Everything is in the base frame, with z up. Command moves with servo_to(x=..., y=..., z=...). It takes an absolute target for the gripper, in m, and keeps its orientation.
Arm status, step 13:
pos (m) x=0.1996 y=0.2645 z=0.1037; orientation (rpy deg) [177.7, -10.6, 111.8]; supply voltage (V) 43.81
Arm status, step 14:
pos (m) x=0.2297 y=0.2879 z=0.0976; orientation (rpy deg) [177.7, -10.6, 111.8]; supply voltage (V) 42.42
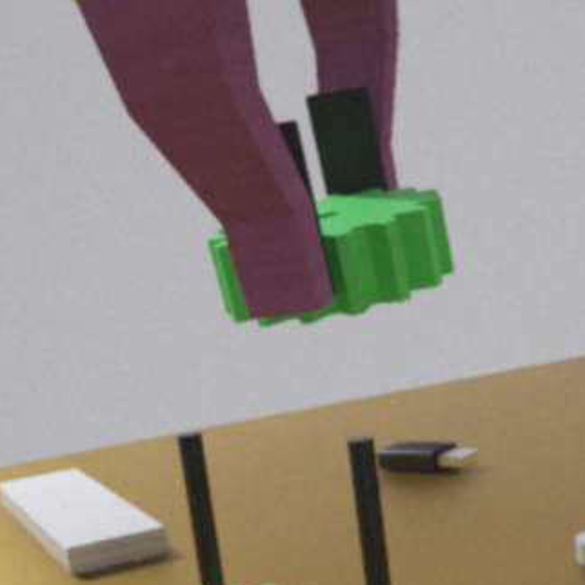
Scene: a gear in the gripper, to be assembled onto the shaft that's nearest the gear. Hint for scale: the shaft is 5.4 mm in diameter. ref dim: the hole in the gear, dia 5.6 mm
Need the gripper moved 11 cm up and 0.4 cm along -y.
servo_to(x=0.2297, y=0.2839, z=0.2076)
